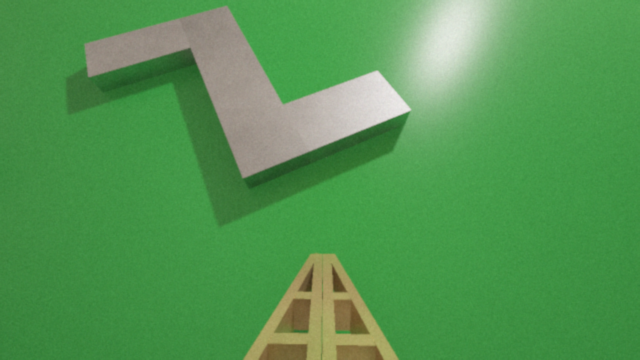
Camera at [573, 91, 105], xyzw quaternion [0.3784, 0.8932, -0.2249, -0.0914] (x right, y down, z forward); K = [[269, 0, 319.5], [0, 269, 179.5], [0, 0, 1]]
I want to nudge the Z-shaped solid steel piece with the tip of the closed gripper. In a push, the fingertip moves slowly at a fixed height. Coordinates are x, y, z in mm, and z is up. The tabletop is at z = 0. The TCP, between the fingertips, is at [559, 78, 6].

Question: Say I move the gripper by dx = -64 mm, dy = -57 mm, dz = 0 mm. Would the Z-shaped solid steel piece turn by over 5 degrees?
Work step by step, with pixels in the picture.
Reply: The push goes from [322, 263] to [329, 89].
In the picture, it goes mostly up.
The center of mass is at [236, 81].
The push's line passes right of the center of mass.
Pushing up, right of the center of mass, turns it counterclockwise.
Answer: Yes.

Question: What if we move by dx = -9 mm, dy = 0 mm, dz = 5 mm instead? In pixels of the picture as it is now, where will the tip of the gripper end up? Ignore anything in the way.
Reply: [340, 242]

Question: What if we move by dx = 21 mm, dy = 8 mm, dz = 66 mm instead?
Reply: [243, 340]

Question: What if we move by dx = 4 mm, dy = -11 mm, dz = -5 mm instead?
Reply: [294, 254]

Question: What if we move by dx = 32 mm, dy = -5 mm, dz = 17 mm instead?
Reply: [226, 325]
